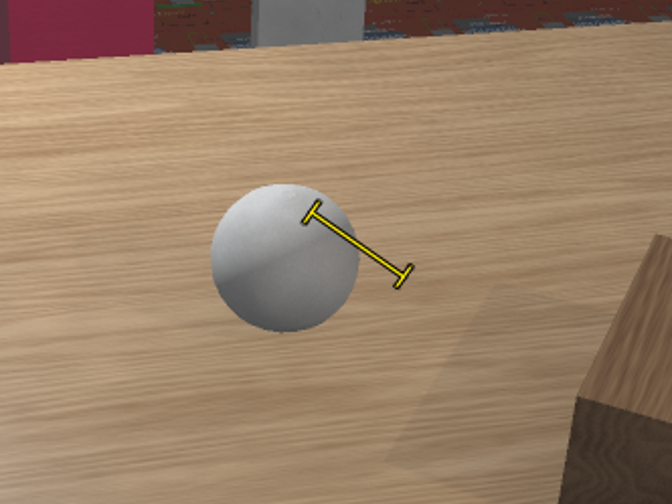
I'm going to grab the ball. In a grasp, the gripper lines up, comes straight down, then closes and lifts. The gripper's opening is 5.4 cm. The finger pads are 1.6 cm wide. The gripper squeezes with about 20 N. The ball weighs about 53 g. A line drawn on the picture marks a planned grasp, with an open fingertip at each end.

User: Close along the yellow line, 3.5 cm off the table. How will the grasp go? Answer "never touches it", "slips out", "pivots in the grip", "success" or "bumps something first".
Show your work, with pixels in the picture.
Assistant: Open fingertips: (311, 212) and (403, 276)
Way in: a finger hits the ball at (296, 186).
Answer: bumps something first
